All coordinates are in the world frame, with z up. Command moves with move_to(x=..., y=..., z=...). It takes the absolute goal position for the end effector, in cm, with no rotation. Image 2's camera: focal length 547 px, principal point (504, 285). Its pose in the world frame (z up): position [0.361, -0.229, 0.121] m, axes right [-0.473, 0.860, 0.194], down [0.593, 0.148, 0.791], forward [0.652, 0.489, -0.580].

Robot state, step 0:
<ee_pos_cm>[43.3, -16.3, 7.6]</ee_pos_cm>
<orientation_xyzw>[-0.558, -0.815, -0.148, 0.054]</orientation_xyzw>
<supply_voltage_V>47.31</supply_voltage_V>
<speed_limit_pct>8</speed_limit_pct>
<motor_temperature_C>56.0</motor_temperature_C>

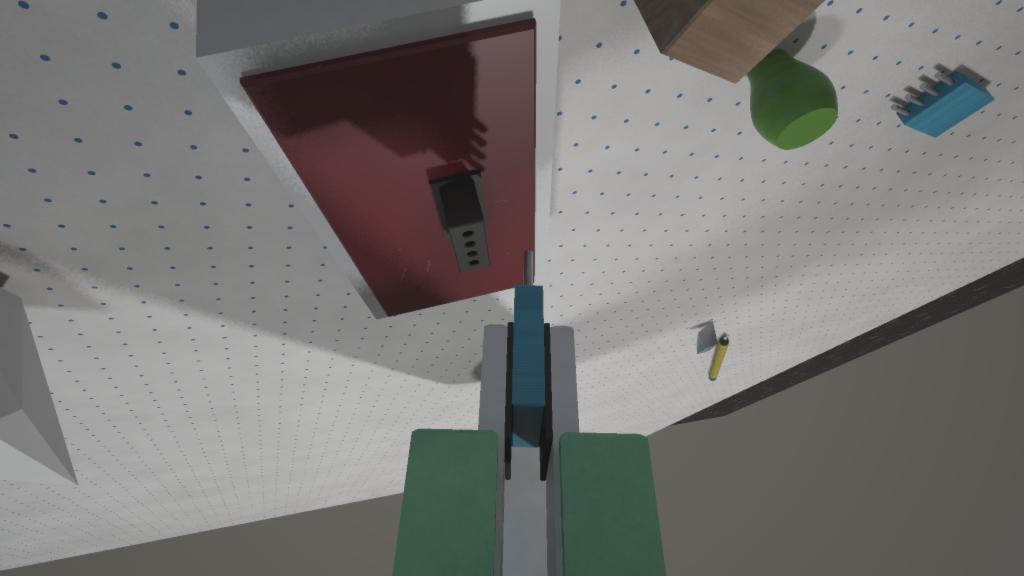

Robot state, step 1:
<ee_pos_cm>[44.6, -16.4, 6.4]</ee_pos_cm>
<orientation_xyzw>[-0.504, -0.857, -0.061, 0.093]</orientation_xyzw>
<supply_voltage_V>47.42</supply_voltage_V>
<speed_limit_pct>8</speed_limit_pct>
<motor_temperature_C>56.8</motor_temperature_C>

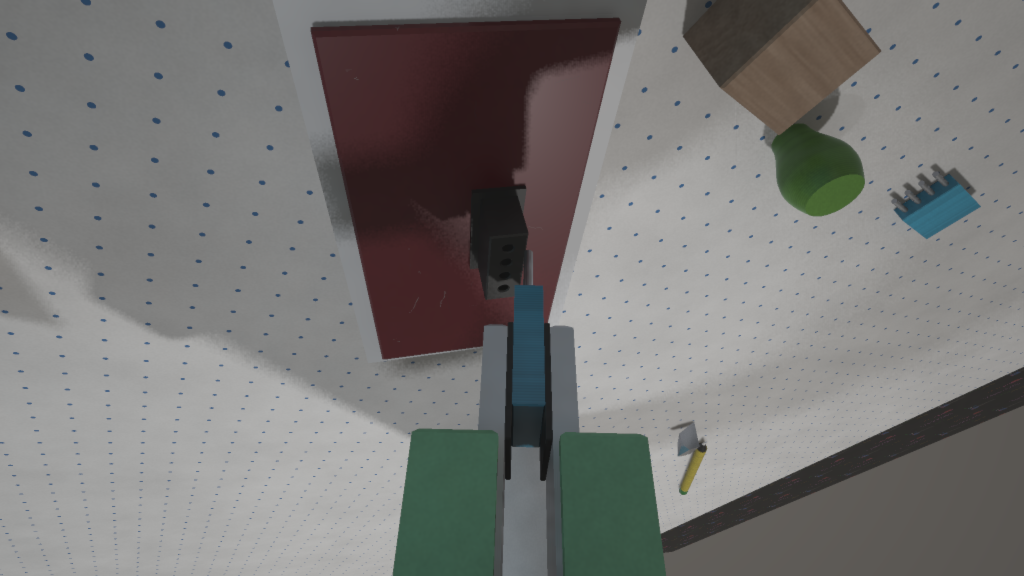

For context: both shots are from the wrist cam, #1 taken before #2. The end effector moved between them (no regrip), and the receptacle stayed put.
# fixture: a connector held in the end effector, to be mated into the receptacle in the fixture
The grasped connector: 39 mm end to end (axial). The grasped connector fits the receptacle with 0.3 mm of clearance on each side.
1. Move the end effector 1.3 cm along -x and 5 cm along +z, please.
move_to(x=43.3, y=-16.4, z=11.4)
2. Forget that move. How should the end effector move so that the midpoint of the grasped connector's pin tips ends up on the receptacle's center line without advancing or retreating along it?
move_to(x=44.8, y=-16.9, z=6.4)
